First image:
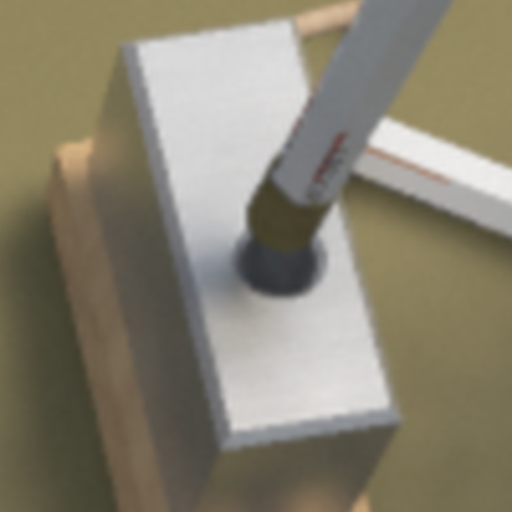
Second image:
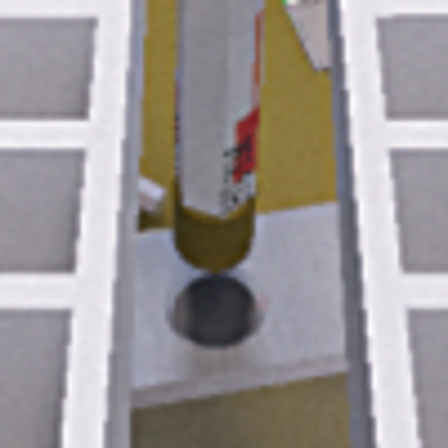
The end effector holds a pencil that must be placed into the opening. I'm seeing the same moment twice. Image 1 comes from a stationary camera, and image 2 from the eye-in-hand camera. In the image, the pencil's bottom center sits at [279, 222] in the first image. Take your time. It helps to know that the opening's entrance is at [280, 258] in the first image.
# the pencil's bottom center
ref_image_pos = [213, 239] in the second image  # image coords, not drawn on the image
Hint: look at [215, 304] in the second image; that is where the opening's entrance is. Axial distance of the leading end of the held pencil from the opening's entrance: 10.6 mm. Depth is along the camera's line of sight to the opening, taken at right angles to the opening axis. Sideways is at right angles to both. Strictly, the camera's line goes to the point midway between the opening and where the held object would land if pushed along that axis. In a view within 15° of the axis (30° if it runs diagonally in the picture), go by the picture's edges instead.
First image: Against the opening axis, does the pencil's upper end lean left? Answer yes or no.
No
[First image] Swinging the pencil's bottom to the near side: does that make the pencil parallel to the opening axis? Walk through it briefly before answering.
Bottom at [279, 222]
30 mm back along its center line: [346, 107]
If it were straight, that would be at [325, 112]
The difference has a component of 12.2 px to the far side
At about 6.52 px/mm, that's 12.2 / 6.52 = 1.9 mm
Its upper end leans asin(1.9 / 30) = 4° that way, so its bottom points to the near side
Answer: No
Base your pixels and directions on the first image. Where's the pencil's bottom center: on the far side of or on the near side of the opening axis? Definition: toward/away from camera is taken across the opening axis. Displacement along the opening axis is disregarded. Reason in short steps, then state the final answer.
The first image: bottom at [279, 222], opening at [280, 258]
The second image: bottom at [213, 239], opening at [215, 304]
Let g be the gap along the axis, d the offset away from the first image's camera, and s the offset to the right in the first image
s ≈ -2.0 mm
In the first image it looks 4.5 mm out along the axis: 0.51 g + 0.86 d = 4.5
In the second image it looks 8.1 mm out along the axis: 0.59 g - 0.32 d - 0.74 s = 8.1
Solving: g = 10.6 mm, d = -1.1 mm
Answer: Near side
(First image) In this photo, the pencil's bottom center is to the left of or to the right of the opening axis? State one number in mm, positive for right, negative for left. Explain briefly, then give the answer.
Bottom at [279, 222], opening at [280, 258]
Gap along the axis ≈ 10.6 mm
Pushed straight in, it lands at [264, 258]
Its miss has a component of 14.1 px left
Scale that way ≈ 6.86 px/mm
Offset = 14.1 / 6.86 = 2.1 mm
Answer: -2.1
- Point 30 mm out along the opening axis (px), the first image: [325, 151]
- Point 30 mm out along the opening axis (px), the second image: [212, 155]
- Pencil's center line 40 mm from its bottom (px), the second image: [218, 49]
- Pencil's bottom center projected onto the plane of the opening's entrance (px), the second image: [214, 290]
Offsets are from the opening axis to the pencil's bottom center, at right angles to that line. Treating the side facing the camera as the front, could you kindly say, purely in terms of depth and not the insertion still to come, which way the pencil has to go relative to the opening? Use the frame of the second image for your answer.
Toward the front
